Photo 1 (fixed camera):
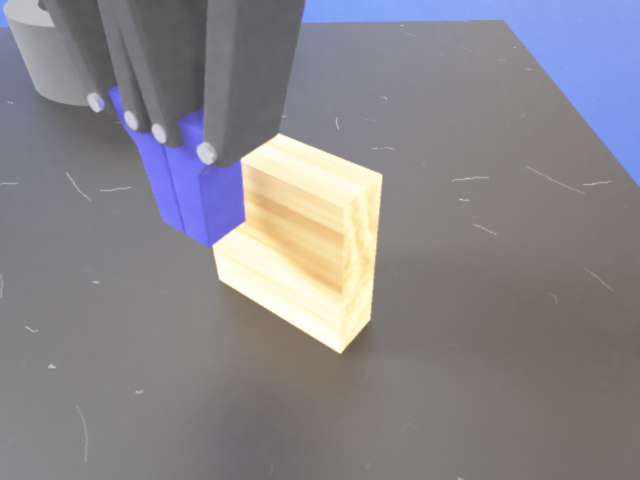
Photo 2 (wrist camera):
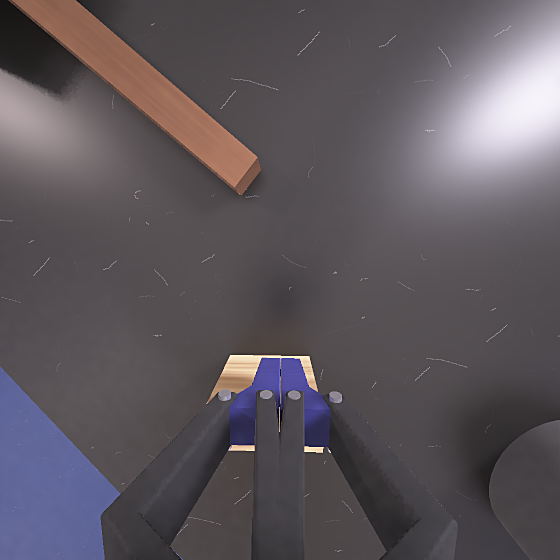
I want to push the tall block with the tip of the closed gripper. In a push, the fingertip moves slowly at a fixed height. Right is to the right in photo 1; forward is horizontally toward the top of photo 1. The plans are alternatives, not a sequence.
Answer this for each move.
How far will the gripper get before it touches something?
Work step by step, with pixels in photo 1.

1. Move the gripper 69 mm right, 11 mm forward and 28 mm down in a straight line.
Path of the gripper's tip: (204, 220) to (423, 261)
Height above the table: 52 mm to 24 mm
After 15 mm, a finger hits the tall block at (266, 172).
Answer: About 15 mm

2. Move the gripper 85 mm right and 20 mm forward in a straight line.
Path of the gripper's tip: (204, 220) to (478, 177)
Height above the table: 52 mm to 52 mm
After 12 mm, a finger hits the tall block at (260, 170).
Answer: About 12 mm
